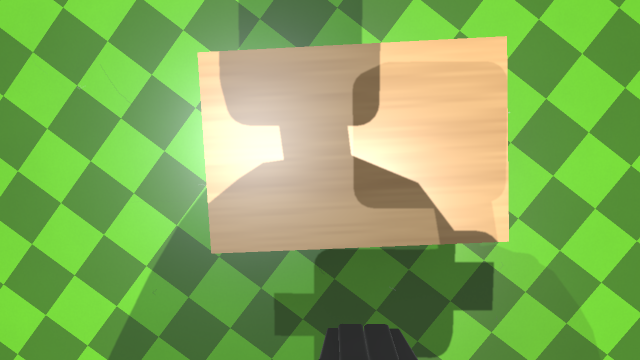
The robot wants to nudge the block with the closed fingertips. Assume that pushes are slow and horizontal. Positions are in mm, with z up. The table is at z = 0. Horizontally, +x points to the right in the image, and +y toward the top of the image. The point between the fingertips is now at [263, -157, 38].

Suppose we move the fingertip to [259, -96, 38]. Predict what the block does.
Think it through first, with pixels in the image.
The push goes from [363, 354] to [352, 149].
In the image, it goes mostly up.
The center of mass is at [350, 146].
The push's line passes through the center of mass.
Pushing up, through the center of mass, slides it with almost no turn.
Answer: It slides along with almost no turn.
